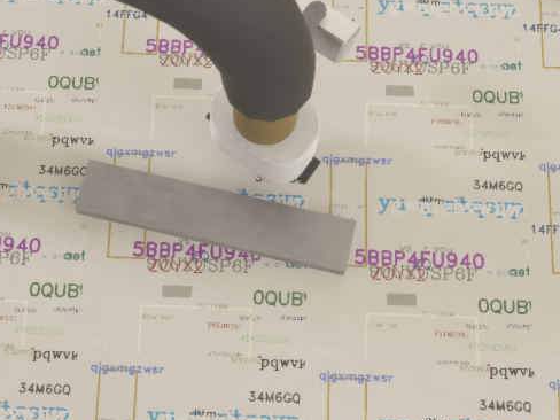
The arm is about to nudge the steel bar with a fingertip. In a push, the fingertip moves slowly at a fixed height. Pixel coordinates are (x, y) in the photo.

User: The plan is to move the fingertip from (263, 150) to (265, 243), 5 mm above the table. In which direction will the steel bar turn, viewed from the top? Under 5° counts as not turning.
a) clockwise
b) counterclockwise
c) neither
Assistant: a
